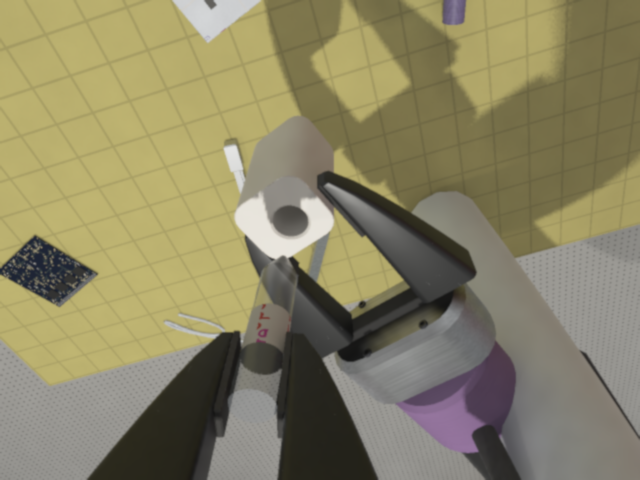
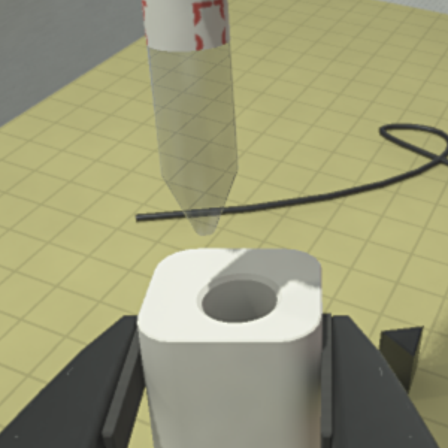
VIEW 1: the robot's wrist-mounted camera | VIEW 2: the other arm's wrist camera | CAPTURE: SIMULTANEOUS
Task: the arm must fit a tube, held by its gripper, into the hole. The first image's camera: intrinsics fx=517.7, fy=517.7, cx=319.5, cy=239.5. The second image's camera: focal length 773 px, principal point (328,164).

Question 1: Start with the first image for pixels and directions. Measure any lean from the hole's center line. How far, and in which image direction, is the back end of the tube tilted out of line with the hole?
2° to the left

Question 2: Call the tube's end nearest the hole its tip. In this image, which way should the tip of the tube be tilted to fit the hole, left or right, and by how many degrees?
Left, 2 degrees

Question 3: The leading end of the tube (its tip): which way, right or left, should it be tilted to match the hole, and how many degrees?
Left, 2°

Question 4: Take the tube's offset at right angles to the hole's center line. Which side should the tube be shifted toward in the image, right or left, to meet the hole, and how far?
Right, 1.0 mm

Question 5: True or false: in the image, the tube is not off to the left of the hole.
False

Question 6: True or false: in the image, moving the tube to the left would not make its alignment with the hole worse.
False

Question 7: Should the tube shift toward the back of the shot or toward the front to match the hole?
Toward the front
